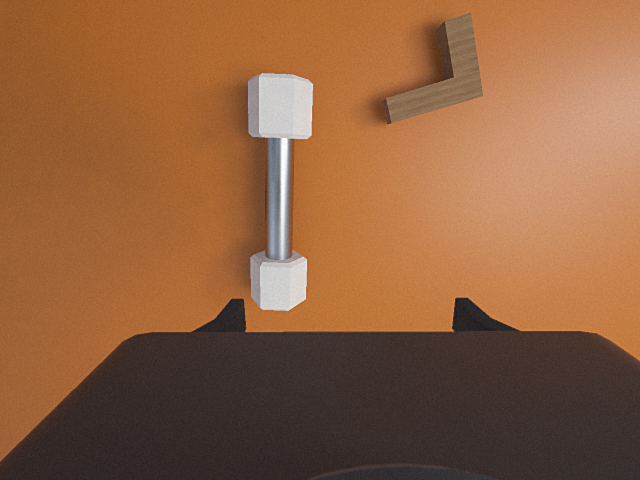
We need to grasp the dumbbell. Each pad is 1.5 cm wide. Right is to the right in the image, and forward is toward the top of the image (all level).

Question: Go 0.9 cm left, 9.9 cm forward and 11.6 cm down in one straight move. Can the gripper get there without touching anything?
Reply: Yes.
